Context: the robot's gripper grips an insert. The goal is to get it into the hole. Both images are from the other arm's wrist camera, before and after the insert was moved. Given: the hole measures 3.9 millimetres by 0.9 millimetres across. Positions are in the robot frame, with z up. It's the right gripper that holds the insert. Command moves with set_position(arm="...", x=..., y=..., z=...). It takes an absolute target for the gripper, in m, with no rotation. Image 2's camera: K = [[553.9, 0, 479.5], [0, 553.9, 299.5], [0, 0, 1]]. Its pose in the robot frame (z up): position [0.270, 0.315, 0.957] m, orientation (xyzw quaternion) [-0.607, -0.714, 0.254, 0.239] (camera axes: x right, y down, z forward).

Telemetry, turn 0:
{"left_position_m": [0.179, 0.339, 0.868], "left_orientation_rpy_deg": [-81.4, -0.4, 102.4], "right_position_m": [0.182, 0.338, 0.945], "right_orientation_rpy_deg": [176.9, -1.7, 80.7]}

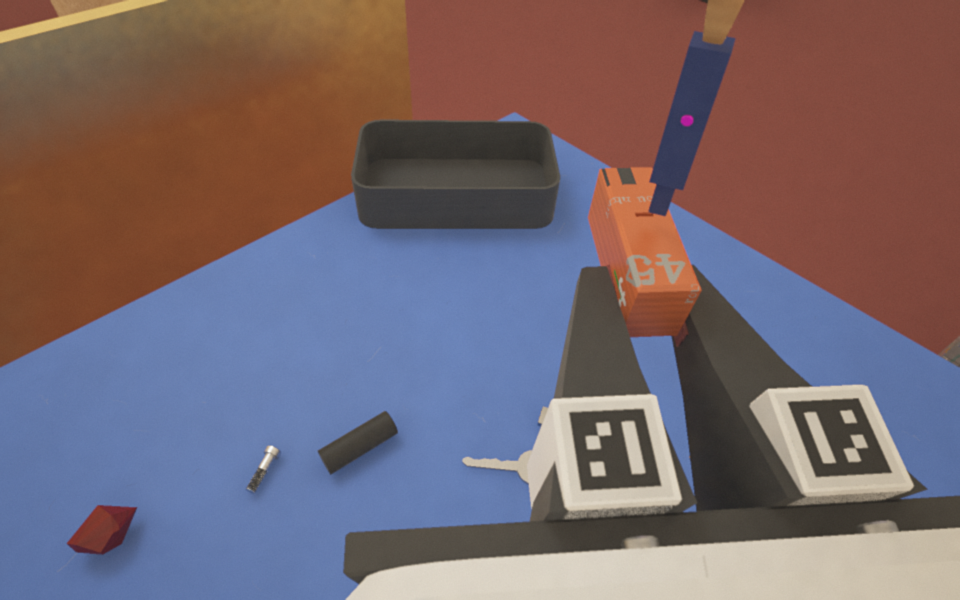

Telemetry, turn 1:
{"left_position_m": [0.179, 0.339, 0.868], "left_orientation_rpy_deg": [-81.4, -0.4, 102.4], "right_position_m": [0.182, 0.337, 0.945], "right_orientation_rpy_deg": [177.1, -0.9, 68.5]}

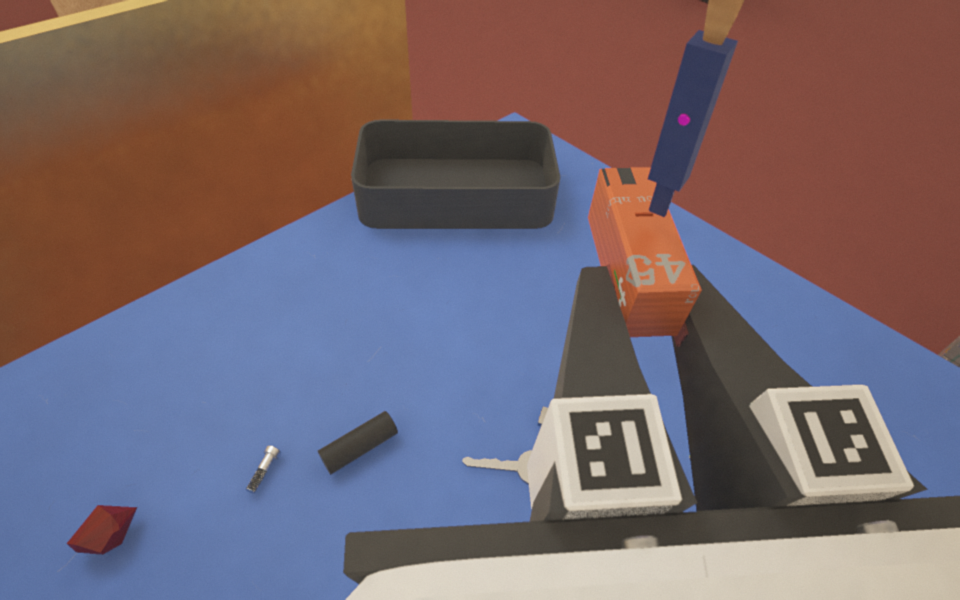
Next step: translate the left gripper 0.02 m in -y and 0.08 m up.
set_position(arm="left", x=0.179, y=0.319, z=0.948)
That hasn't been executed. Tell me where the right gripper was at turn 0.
[0.182, 0.338, 0.945]
